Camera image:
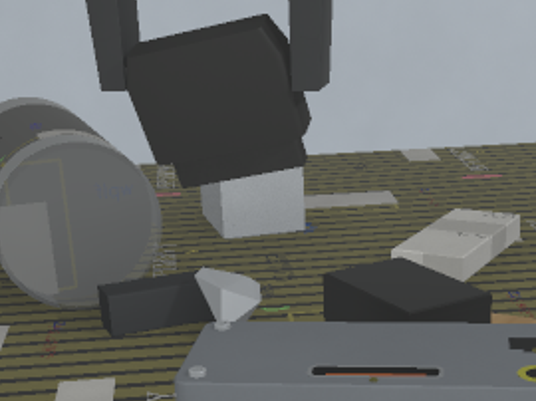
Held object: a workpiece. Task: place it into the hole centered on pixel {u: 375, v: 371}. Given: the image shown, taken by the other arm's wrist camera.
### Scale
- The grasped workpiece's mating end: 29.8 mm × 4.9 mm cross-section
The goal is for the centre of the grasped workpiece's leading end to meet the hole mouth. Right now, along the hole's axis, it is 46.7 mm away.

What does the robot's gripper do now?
Swing the workpiece's back end 14° right and 13° away from the camera, pivoting on its leading end. Turn it 5° counterclockwise, as seen from its back end. Move the workpiece 28.7 mm right and 6.3 mm towards the camera. Then push it straight in.
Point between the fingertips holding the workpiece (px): (215, 86)
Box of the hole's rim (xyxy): [310, 366, 439, 376]
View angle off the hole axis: 68°
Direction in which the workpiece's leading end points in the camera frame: [0.27, 0.75, 0.61]
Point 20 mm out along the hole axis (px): (374, 291)
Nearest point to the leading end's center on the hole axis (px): (373, 175)
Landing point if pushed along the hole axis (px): (255, 365)
